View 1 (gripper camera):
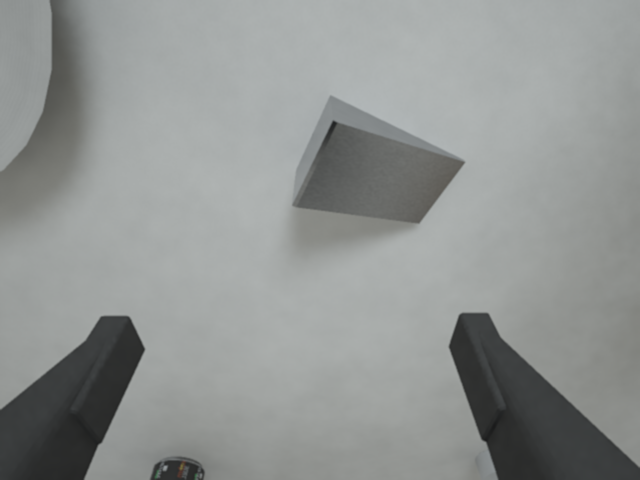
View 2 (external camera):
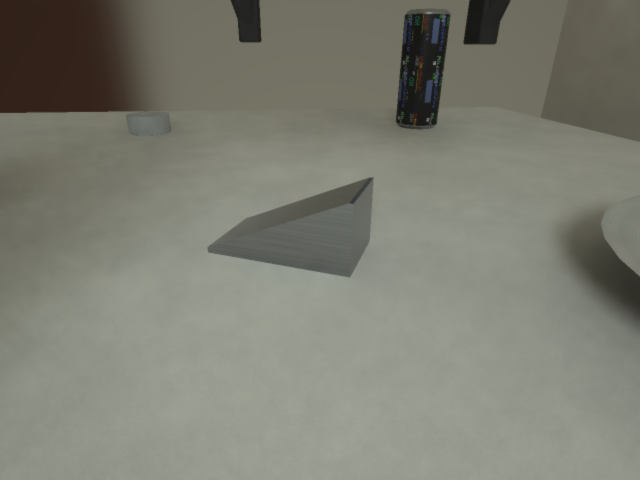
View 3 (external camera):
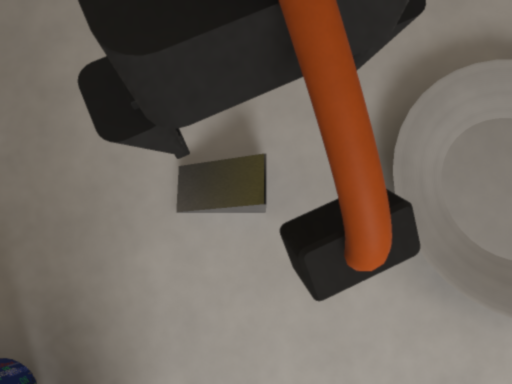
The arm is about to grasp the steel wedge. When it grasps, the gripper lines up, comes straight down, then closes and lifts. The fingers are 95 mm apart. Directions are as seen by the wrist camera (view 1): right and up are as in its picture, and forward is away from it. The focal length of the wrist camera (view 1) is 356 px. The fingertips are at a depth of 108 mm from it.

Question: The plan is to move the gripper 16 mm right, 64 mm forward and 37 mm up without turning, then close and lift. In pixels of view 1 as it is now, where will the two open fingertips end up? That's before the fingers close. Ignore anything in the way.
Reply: (240, 221) and (437, 220)

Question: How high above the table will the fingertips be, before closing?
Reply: 20 mm

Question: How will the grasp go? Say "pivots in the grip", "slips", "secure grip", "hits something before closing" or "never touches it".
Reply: slips
